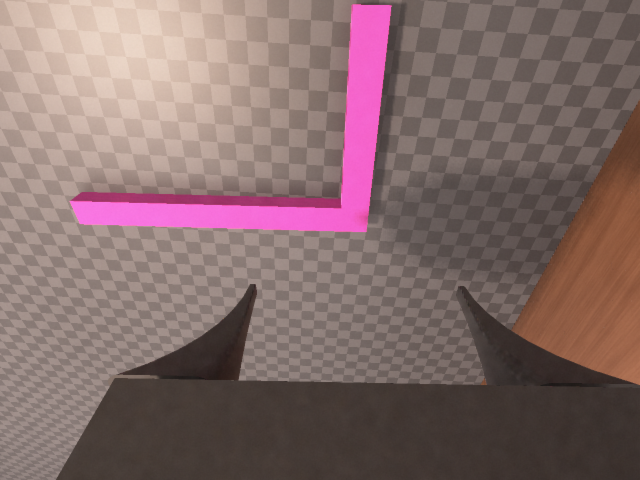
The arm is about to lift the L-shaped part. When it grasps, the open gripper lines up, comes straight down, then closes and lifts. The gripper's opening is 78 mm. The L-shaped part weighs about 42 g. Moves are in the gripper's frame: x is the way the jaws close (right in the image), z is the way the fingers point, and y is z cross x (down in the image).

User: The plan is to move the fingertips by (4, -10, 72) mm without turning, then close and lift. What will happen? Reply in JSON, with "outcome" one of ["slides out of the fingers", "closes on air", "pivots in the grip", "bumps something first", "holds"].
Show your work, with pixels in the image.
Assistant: Open fingertips: (284, 184) and (427, 184)
Their height above the table: 7 mm
Way in: clear.
The fingers overlap it by 5 mm from their tips.
Width at the pads: 14 mm
Once gripped, the pads press on it head-on.
Weight: about 42 g
Center of mass: (266, 182), 49 mm horizontally from the middle of where it's gripped
The pads can hold that.
Answer: {"outcome": "holds"}

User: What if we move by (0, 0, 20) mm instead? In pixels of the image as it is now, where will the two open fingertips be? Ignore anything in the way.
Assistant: (264, 256) and (443, 258)

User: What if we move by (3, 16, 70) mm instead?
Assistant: (286, 227) and (420, 227)

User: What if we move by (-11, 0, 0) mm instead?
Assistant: (227, 288) and (427, 290)

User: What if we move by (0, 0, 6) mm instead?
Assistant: (257, 278) and (451, 280)

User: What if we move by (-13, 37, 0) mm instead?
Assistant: (238, 348) and (410, 351)

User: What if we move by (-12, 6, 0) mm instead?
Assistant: (228, 298) and (423, 300)

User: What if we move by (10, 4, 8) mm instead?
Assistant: (283, 283) and (473, 285)

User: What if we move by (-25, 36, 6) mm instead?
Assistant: (215, 335) and (381, 337)
